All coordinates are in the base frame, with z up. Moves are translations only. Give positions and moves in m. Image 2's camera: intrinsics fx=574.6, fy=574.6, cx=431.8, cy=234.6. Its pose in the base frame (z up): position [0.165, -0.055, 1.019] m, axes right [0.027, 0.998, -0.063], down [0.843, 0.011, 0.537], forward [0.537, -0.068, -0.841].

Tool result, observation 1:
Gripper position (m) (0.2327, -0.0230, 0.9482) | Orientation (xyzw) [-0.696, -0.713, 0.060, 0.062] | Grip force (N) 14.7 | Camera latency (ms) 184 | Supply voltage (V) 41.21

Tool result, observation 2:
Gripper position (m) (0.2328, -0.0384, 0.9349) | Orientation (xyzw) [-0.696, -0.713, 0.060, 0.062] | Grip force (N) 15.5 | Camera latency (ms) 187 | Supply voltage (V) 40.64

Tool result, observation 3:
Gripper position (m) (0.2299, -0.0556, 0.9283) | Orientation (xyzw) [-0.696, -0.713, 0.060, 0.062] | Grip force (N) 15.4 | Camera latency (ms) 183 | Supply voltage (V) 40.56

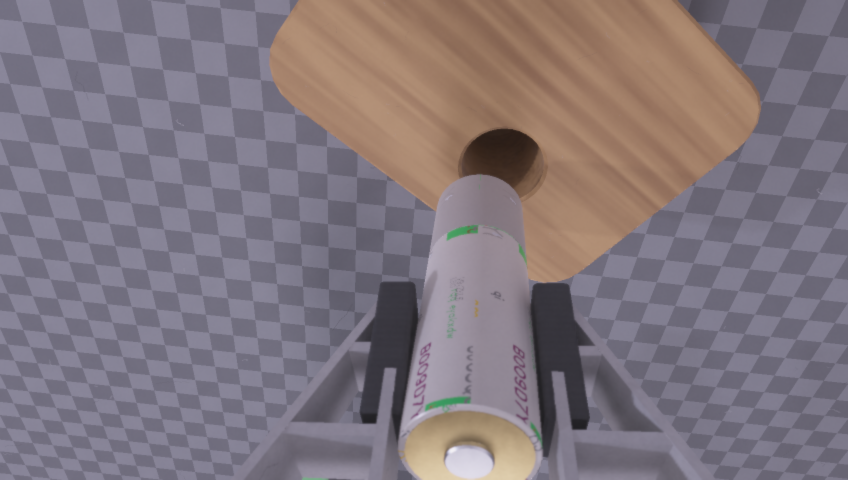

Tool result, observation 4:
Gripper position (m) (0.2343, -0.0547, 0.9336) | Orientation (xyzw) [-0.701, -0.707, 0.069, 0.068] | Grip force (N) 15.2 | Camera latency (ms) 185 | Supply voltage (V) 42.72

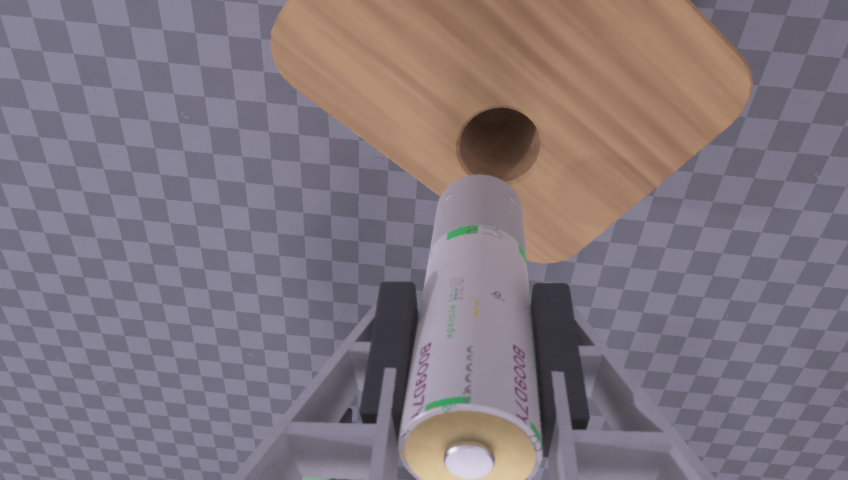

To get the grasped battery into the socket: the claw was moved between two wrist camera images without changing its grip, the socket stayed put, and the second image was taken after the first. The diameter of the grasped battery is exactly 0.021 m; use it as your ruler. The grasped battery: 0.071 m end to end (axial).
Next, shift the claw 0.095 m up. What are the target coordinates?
(0.2343, -0.0547, 1.0286)
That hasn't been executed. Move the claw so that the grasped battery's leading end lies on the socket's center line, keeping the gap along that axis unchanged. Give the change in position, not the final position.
(-0.0089, 0.0053, 0.0000)
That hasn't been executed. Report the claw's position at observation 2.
(0.2328, -0.0384, 0.9349)
